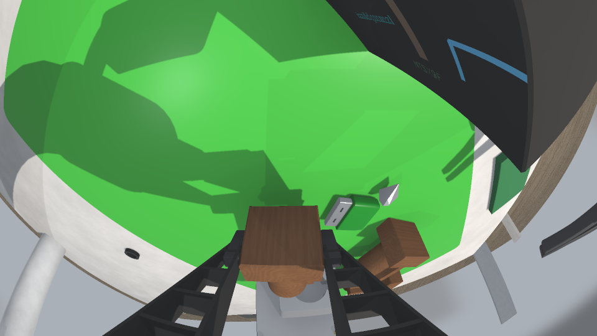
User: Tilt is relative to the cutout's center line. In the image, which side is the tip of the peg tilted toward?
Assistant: Right
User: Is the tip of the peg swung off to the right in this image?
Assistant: Yes.
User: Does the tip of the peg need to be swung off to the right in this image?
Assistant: No.
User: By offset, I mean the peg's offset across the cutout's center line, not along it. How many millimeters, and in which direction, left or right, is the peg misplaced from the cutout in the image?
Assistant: 19.1 mm, left
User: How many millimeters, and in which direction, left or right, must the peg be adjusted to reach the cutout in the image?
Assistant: 19.1 mm, right
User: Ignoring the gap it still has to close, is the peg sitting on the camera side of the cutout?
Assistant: Yes
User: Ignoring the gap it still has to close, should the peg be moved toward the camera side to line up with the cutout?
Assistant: No
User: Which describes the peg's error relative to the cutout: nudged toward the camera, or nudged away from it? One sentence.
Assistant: It's nudged toward the camera.
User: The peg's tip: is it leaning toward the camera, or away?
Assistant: toward
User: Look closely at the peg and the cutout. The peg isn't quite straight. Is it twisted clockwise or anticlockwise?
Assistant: clockwise
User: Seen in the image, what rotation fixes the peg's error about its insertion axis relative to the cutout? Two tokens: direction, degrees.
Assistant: anticlockwise 4
